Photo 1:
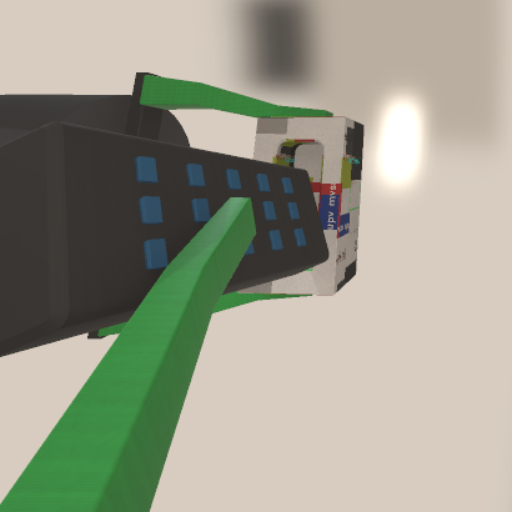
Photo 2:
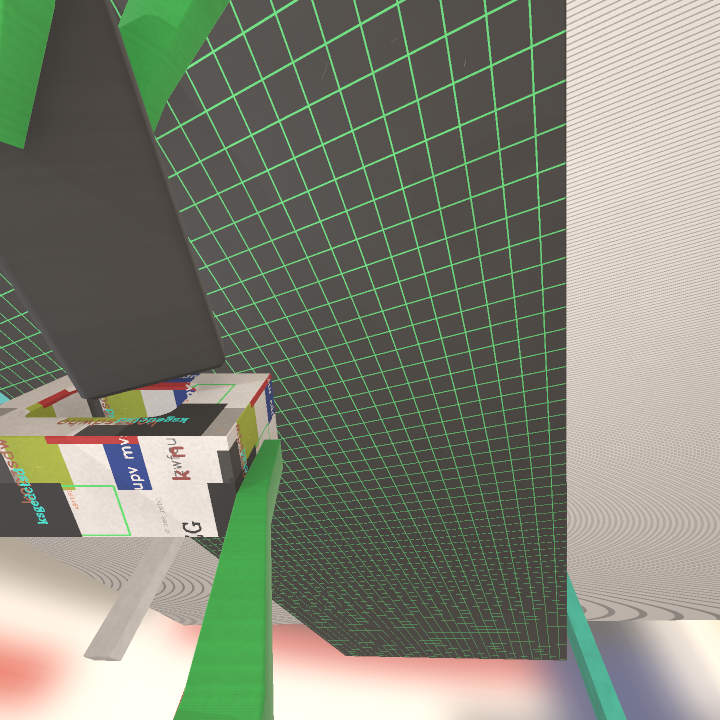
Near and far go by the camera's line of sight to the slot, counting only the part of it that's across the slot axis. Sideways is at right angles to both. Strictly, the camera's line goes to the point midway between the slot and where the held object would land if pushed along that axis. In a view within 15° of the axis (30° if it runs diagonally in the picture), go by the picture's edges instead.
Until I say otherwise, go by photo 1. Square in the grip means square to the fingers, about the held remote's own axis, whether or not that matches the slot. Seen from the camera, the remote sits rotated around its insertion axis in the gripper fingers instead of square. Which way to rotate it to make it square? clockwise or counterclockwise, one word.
clockwise
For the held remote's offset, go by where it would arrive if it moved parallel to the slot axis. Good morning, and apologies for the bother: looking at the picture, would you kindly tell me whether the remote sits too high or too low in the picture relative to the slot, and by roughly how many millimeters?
Too low, by 10.7 mm
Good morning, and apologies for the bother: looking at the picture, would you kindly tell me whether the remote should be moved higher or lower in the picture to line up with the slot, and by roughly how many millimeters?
Higher, by 10.7 mm
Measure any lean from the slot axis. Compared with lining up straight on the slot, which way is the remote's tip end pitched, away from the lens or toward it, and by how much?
Toward the lens, 6°
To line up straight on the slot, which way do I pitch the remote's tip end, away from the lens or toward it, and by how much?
Away from the lens, 6°
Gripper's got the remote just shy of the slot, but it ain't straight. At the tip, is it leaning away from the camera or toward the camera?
Toward
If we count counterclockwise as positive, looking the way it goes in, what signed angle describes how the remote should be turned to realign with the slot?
-23°
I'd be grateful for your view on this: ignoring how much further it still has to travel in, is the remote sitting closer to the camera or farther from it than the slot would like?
closer
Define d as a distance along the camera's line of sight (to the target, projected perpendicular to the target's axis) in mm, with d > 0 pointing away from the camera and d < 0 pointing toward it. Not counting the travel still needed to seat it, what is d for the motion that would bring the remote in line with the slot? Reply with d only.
2.9
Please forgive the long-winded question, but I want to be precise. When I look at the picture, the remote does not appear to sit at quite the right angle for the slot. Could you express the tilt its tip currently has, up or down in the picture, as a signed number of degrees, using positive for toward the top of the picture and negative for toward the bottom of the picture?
-7°
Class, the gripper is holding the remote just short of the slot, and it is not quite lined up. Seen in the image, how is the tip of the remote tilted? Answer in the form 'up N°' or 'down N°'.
down 7°
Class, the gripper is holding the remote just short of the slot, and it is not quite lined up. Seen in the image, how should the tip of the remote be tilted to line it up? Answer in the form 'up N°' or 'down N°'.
up 7°
